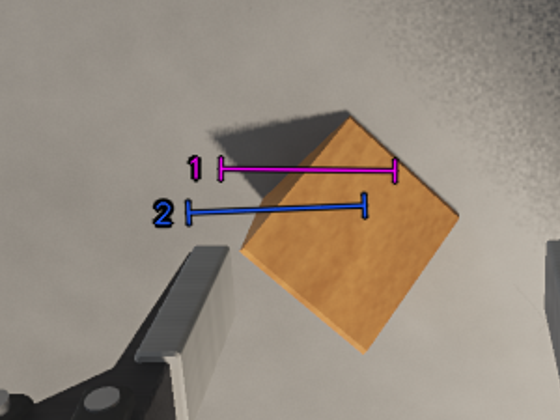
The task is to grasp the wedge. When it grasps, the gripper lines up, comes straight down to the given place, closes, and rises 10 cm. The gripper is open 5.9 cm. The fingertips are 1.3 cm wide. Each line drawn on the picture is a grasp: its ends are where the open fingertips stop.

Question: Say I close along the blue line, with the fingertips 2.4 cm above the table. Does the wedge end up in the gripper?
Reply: No
